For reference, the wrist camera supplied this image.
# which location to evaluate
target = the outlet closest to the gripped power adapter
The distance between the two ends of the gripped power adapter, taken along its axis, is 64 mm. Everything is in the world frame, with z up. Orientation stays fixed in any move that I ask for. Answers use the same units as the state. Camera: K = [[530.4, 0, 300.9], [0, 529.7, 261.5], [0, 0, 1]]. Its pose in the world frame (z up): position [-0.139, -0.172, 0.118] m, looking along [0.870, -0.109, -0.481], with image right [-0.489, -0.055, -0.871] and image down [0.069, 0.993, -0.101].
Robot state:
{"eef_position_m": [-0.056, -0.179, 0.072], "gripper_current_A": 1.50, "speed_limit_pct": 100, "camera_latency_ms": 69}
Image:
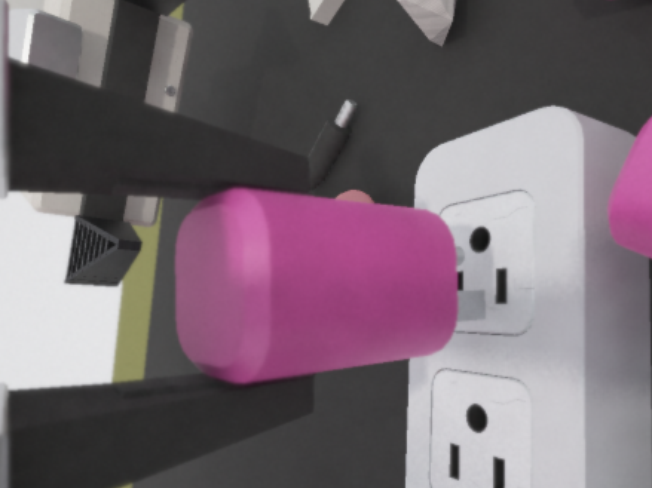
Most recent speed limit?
100%

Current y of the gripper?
-0.179 m

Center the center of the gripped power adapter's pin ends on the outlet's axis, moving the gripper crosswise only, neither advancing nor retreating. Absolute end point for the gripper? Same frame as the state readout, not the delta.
[-0.057, -0.183, 0.072]

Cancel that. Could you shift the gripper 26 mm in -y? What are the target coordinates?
[-0.056, -0.205, 0.072]
